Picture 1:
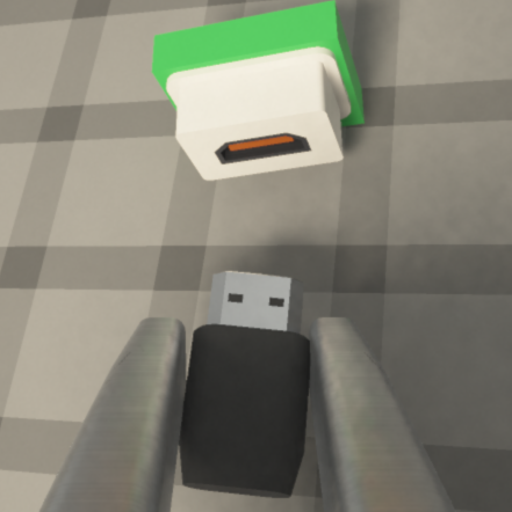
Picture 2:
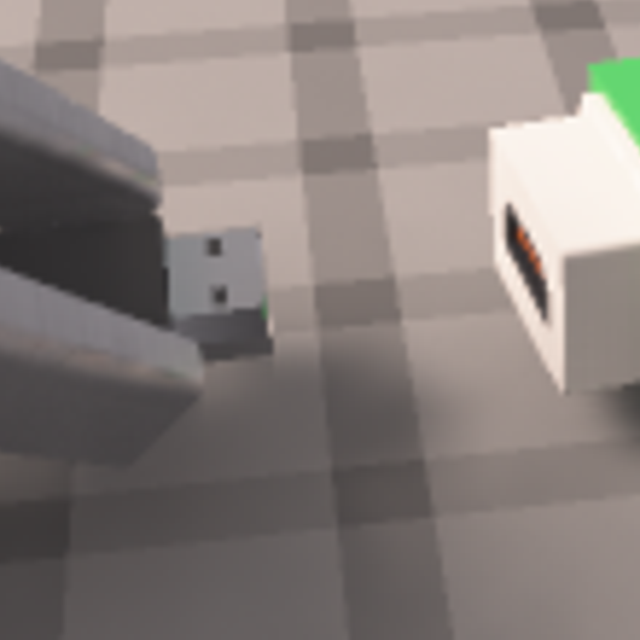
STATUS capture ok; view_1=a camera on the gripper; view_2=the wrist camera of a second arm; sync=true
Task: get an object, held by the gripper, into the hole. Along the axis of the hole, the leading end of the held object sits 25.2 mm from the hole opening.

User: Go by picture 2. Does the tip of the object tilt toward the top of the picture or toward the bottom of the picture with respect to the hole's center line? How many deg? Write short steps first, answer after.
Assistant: Tip at (265, 281)
10 mm back along its center line: (157, 295)
If it were straight, that would be at (158, 299)
The difference has a component of 4.1 px toward the top of the picture
At about 10.81 px/mm, that's 4.1 / 10.81 = 0.4 mm
Its rear end leans asin(0.4 / 10) = 2° that way, so its tip points toward the bottom of the picture
Answer: Down, 2 degrees
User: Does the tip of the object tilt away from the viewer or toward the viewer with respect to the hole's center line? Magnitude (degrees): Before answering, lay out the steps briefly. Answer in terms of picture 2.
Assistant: If it were straight, the object would be seen about 85° from end-on
It's seen about 91° from end-on
Its rear end leans 91 - 85 = 6° away from the viewer, so its tip points toward the viewer
Answer: Toward, 6 degrees
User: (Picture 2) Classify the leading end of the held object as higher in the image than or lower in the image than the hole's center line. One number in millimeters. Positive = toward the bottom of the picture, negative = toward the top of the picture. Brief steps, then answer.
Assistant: Tip at (265, 281), hole at (526, 258)
Gap along the axis ≈ 25.2 mm
Pushed straight in, it lands at (525, 239)
Its miss has a component of 19.1 px toward the top of the picture
Scale that way ≈ 10.38 px/mm
Offset = 19.1 / 10.38 = 1.8 mm
Answer: -1.8
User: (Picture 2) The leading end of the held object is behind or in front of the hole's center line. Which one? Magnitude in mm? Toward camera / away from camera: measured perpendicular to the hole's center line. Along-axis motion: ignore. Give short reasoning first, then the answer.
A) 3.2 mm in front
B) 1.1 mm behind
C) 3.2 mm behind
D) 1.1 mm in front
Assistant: Picture 2: tip at (265, 281), hole at (526, 258)
Picture 1: tip at (258, 278), hole at (261, 147)
Let g be the gap along the axis, d the offset away from picture 2's camera, and s the offset downward in picture 2
s ≈ -1.8 mm
In picture 2 it looks 24.3 mm out along the axis: 0.98 g + 0.22 d = 24.3
In picture 1 it looks -0.6 mm across the axis (right is positive): -0.68 d + 0.74 s = -0.6
Solving: g = 25.0 mm, d = -1.1 mm
Answer: D
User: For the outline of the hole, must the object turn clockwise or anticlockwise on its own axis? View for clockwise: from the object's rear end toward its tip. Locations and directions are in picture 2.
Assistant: Anticlockwise
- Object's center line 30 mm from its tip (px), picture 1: (237, 482)
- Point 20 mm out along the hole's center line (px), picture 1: (262, 253)
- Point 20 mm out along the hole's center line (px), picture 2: (322, 292)
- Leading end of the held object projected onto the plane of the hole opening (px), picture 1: (257, 141)
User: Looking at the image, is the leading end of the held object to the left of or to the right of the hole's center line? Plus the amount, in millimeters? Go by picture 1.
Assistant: Left, 0.6 mm
